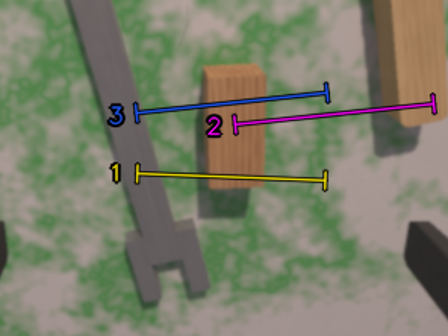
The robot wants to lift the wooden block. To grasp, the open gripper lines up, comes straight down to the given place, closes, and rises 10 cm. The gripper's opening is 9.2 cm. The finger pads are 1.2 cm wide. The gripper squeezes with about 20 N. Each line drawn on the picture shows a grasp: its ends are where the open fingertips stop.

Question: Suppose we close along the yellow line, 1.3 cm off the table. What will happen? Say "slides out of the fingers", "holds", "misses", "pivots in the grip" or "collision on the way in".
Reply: holds
